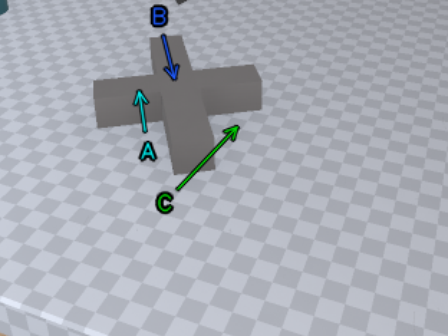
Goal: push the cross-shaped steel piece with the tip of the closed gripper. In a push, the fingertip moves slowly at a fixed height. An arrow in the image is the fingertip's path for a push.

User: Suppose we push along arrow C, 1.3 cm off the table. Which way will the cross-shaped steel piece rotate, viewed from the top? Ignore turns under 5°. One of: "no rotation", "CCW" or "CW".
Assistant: CCW
